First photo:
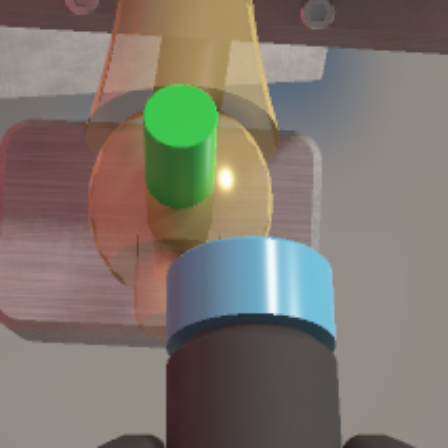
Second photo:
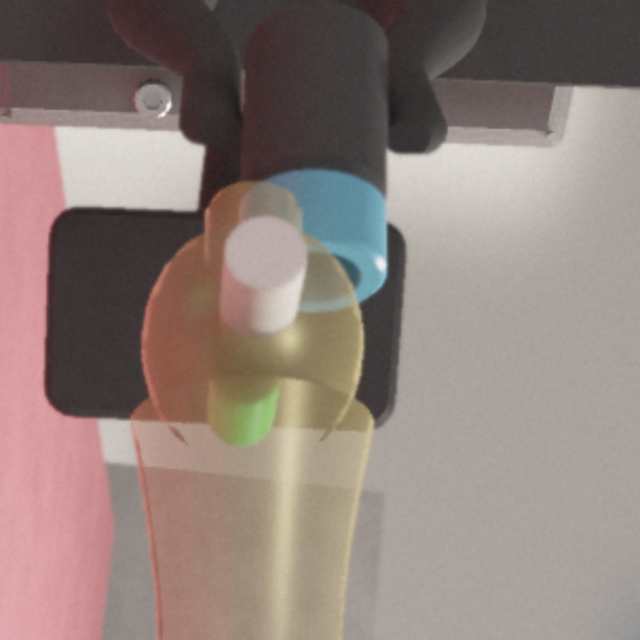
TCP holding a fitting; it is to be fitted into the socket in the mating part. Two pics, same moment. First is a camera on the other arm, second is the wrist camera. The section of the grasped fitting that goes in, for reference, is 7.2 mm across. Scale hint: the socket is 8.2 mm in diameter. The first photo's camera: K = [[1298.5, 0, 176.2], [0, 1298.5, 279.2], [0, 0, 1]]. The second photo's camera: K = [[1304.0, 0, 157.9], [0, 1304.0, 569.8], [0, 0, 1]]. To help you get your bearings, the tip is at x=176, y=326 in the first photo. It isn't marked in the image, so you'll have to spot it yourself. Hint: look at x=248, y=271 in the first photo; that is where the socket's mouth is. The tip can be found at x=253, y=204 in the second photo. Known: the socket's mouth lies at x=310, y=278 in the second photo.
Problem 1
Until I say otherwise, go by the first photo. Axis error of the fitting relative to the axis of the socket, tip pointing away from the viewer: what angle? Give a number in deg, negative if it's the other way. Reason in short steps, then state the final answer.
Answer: Tip at x=176, y=326
30 mm back along its center line: x=185, y=28
If it were straight, that would be at x=176, y=31
The difference has a component of 2.3 px toward the viewer
At about 6.48 px/mm, that's 2.3 / 6.48 = 0.4 mm
Its back end leans asin(0.4 / 30) = 1° that way, so its tip points away from the viewer
Final answer: +1
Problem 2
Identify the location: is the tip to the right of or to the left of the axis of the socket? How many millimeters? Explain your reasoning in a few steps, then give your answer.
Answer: Tip at x=176, y=326, socket at x=248, y=271
Gap along the axis ≈ 0.2 mm
Pushed straight in, it lands at x=176, y=328
Its miss has a component of 72.7 px to the left
Scale that way ≈ 12.58 px/mm
Offset = 72.7 / 12.58 = 5.8 mm
Final answer: Left, 5.8 mm
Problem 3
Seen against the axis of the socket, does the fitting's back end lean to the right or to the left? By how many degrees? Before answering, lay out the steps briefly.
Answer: Tip at x=176, y=326
30 mm back along its center line: x=185, y=28
If it were straight, that would be at x=176, y=31
The difference has a component of 8.4 px to the right
At about 10.72 px/mm, that's 8.4 / 10.72 = 0.8 mm
Its back end leans asin(0.8 / 30) = 2° that way, so its tip points to the left
Final answer: Right, 2°
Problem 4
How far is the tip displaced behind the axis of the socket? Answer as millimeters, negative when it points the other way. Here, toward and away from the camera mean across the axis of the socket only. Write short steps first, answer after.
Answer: Tip at x=176, y=326, socket at x=248, y=271
Gap along the axis ≈ 0.2 mm
Pushed straight in, it lands at x=176, y=328
Its miss has a component of 56.3 px away from the viewer
Scale that way ≈ 5.22 px/mm
Offset = 56.3 / 5.22 = 10.8 mm
Final answer: +10.8
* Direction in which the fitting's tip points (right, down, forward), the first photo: [-0.03, 0.91, -0.42]
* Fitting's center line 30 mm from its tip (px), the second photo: x=249, y=587
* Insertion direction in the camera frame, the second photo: [0.06, -0.96, 0.29]
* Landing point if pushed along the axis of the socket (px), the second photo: x=253, y=201
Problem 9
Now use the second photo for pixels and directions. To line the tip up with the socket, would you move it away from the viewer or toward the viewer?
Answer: Away
